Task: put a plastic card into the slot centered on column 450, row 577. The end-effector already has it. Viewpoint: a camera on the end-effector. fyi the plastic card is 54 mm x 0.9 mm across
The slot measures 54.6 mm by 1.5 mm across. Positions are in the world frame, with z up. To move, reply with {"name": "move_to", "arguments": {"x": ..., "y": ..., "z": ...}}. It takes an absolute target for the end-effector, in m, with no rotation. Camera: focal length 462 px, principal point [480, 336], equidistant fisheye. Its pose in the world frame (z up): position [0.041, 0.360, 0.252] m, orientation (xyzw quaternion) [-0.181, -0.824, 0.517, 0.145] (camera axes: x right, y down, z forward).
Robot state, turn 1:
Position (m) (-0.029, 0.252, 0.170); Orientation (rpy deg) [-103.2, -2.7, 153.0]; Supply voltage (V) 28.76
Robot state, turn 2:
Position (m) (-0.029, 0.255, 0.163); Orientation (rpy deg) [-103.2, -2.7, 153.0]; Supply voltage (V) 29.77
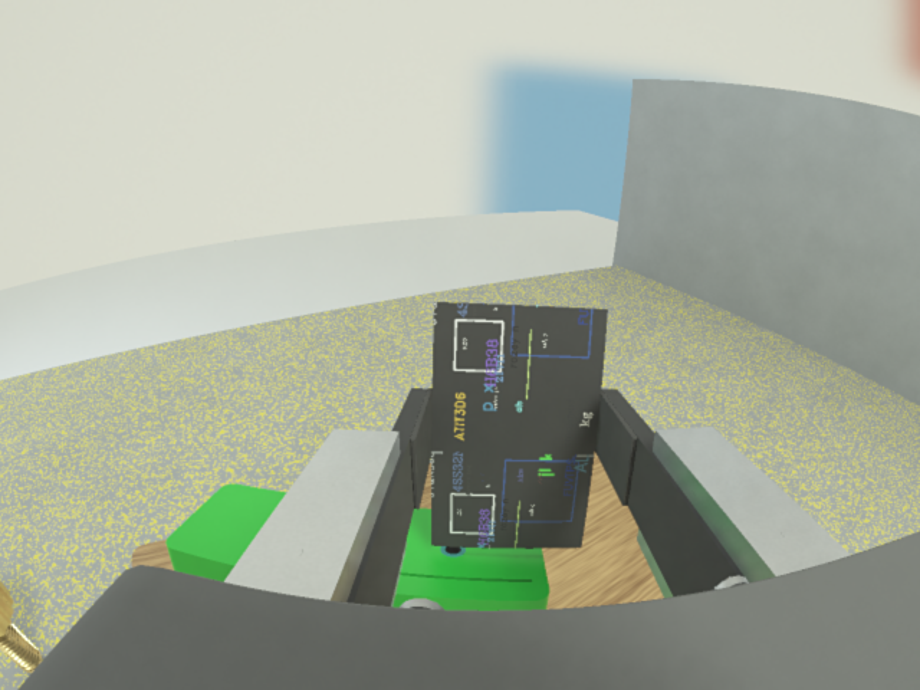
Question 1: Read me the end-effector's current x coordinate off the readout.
-0.029 m

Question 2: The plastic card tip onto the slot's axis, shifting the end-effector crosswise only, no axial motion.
{"name": "move_to", "arguments": {"x": -0.005, "y": 0.259, "z": 0.167}}

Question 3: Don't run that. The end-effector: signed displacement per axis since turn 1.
(0.000, 0.003, -0.007)
